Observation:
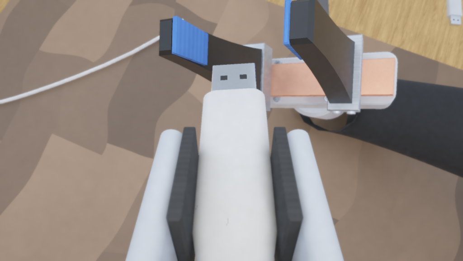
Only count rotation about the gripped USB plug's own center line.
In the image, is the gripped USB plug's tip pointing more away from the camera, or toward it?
Away

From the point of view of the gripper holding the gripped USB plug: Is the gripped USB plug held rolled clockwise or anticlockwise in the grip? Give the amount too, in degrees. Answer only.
4° anticlockwise

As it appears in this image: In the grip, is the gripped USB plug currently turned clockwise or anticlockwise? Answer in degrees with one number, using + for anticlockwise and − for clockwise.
4

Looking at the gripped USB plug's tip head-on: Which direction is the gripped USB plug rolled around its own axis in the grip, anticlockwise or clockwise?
Clockwise

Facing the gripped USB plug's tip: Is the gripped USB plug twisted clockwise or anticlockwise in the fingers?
Clockwise
